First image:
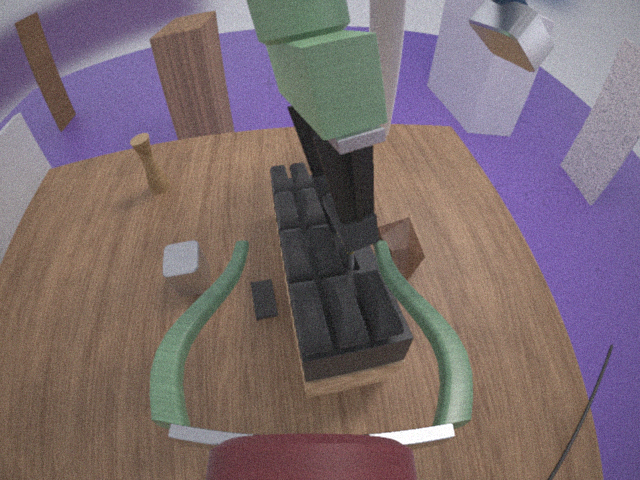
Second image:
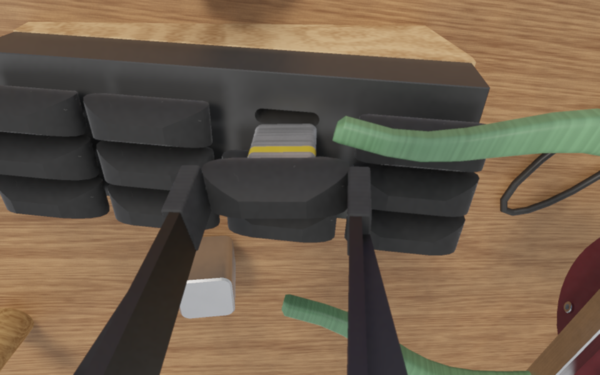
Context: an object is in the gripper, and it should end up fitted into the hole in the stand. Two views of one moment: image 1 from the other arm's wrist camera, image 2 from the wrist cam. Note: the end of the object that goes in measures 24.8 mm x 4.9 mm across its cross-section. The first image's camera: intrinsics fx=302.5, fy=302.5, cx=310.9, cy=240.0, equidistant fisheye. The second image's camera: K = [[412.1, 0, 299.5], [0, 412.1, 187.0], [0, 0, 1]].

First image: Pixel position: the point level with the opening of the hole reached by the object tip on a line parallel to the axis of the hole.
(345, 258)
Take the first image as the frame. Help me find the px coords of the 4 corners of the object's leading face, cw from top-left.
(337, 248), (343, 246), (354, 268), (347, 270)
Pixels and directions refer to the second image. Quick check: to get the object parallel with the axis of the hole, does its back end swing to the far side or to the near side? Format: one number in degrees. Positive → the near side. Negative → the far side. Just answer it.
3
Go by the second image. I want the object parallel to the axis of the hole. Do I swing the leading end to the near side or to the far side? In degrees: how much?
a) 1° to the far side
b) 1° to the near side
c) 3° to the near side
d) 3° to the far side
d
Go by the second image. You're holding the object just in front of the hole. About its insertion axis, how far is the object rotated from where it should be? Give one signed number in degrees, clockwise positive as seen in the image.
-4°
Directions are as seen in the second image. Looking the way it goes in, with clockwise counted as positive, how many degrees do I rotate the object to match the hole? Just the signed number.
+4
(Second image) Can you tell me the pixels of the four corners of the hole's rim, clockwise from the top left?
(255, 107), (319, 112), (318, 127), (255, 122)
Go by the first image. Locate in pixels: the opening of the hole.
(351, 257)
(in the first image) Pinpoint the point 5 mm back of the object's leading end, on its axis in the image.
(345, 253)
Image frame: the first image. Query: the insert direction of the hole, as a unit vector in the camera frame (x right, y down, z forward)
[0.04, 0.75, 0.66]
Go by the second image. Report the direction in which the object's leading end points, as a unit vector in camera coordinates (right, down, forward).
[0.06, -0.61, 0.79]
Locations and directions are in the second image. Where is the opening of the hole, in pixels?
(286, 117)
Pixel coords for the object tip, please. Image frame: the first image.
(345, 258)
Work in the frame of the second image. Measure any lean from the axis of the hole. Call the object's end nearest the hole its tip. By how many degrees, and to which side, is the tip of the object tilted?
4° to the left
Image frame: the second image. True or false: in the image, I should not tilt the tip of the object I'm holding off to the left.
True
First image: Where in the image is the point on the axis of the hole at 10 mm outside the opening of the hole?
(352, 247)
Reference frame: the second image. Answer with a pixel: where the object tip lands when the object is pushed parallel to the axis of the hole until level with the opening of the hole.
(286, 128)
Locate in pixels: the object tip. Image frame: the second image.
(286, 129)
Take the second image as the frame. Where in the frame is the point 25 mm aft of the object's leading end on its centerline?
(280, 164)
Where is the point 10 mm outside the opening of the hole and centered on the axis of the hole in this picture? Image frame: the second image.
(283, 128)
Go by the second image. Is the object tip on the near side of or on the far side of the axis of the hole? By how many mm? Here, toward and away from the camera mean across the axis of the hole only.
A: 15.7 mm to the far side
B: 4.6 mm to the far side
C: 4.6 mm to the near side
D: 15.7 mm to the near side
B
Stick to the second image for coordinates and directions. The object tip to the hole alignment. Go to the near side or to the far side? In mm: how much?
4.6 mm to the near side
